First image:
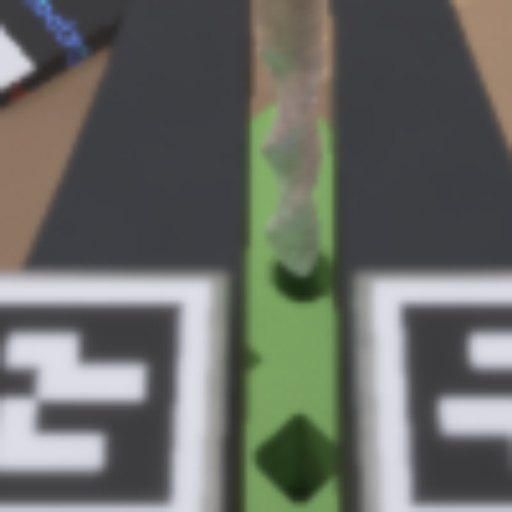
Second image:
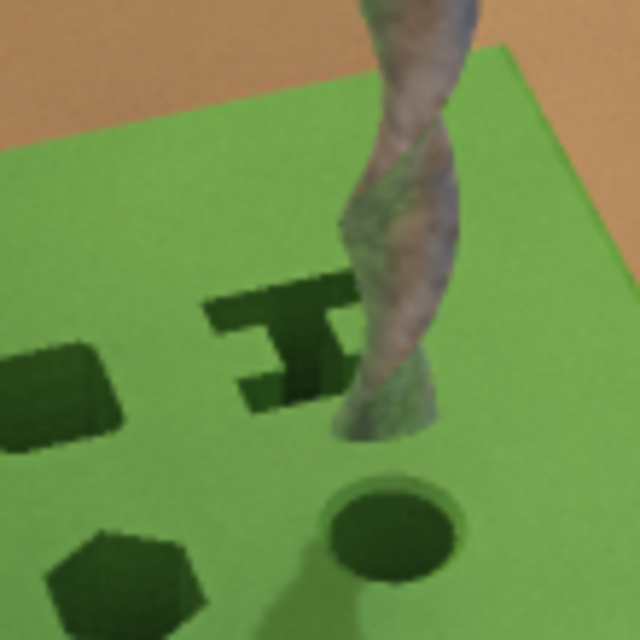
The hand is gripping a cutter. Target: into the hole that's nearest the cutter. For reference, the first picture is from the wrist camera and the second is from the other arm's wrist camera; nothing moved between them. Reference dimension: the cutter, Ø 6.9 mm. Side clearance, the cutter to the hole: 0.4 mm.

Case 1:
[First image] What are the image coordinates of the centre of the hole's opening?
(304, 271)

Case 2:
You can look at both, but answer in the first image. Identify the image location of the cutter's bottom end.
(291, 255)

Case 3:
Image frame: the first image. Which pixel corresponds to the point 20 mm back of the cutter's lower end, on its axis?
(291, 160)

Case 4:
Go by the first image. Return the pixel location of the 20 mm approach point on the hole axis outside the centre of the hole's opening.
(305, 181)

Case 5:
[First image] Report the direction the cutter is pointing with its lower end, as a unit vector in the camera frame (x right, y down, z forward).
[0.00, 0.69, 0.72]

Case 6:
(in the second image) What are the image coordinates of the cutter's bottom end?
(383, 422)

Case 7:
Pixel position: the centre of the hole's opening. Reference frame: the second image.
(392, 528)

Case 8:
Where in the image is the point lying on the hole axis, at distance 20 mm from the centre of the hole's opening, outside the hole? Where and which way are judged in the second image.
(413, 286)

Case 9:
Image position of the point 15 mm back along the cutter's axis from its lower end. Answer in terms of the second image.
(398, 234)

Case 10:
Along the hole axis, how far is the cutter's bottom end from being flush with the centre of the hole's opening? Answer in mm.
6.9 mm

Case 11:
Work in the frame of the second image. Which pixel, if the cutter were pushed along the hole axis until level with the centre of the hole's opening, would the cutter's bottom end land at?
(376, 501)

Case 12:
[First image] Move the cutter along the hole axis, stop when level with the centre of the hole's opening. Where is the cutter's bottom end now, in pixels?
(291, 284)

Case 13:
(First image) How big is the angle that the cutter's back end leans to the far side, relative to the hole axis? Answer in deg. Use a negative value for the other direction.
0

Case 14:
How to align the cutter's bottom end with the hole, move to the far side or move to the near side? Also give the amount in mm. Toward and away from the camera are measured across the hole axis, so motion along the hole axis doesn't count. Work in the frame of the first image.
1.8 mm to the far side

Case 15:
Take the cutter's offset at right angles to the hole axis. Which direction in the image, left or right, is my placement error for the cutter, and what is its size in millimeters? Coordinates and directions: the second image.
Left, 1.1 mm

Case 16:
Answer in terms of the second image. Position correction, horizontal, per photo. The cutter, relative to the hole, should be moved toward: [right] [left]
Right
